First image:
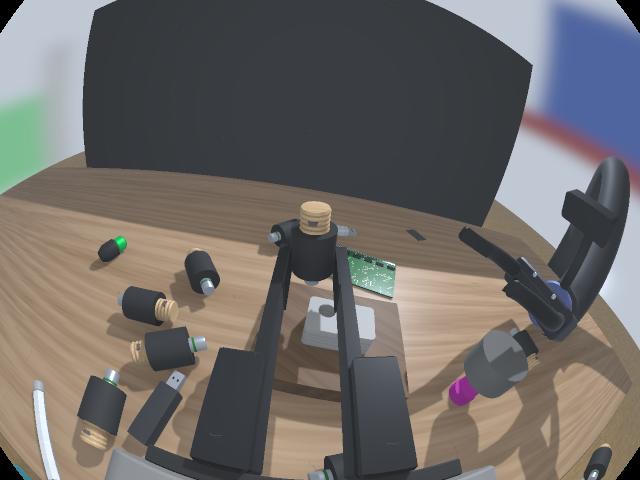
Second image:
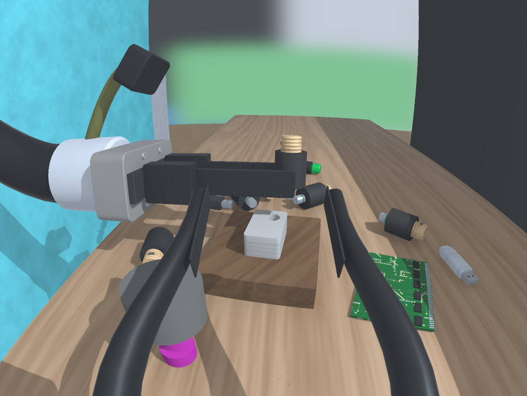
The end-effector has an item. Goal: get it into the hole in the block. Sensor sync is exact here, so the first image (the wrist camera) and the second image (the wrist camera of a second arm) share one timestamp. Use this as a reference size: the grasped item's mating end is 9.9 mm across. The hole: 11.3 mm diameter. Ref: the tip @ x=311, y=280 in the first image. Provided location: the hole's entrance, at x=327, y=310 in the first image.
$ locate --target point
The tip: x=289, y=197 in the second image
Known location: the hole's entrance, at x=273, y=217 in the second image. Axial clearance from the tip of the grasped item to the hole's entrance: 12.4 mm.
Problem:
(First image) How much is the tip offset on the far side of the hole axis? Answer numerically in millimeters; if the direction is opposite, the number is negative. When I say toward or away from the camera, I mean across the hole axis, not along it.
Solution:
+10.6

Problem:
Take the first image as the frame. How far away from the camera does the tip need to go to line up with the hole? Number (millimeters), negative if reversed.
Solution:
-10.6

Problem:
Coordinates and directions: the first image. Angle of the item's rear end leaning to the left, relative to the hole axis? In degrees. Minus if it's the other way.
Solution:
+7

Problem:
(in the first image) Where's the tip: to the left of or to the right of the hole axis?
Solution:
Left

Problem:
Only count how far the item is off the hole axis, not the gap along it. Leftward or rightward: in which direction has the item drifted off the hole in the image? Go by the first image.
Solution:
Leftward
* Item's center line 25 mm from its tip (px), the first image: x=313, y=248
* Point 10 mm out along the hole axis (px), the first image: x=330, y=300
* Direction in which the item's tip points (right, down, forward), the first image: [-0.06, 0.85, 0.52]
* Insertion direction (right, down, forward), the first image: [-0.18, 0.84, 0.52]
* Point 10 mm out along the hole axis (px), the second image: x=273, y=206
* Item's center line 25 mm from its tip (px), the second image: x=290, y=168
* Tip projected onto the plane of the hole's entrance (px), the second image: x=288, y=211
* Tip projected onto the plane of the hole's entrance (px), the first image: x=308, y=294
